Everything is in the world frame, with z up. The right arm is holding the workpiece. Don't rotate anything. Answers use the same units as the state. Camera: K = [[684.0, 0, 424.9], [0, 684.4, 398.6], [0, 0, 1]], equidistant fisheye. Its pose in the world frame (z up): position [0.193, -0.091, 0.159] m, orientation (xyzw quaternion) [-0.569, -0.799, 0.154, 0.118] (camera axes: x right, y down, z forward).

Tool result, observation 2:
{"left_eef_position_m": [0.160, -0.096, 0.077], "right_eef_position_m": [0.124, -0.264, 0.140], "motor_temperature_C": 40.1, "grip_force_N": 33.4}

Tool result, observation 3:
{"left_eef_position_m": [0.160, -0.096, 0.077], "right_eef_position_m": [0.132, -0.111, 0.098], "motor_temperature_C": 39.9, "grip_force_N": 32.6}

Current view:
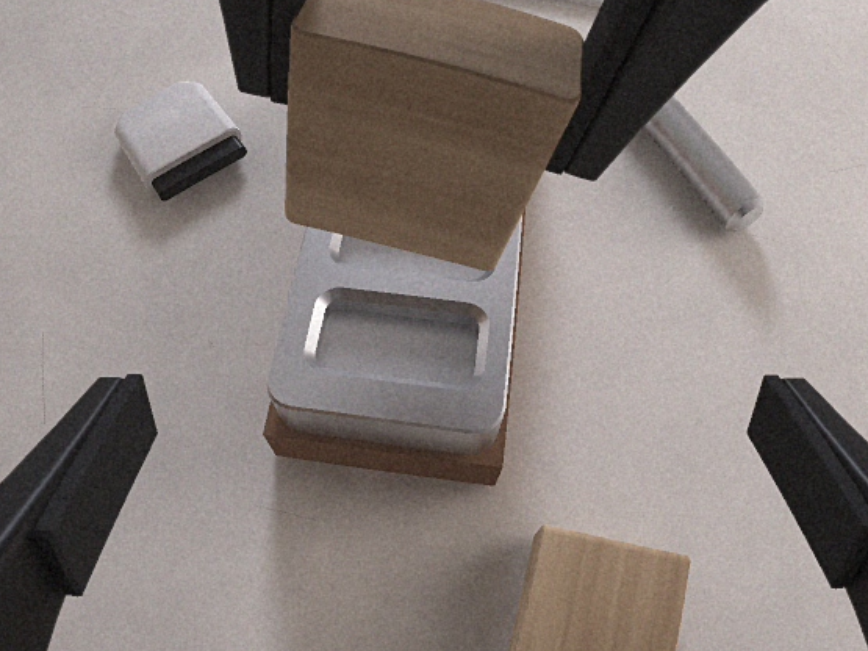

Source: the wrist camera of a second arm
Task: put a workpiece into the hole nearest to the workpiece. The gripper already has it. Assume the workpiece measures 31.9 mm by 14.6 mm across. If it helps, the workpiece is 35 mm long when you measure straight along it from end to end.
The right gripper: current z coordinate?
0.098
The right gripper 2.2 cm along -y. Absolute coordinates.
[0.132, -0.133, 0.098]
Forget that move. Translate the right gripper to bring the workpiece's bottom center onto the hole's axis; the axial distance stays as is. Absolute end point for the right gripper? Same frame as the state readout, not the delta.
[0.129, -0.113, 0.098]
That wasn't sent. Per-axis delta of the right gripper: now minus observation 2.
[0.008, 0.153, -0.042]
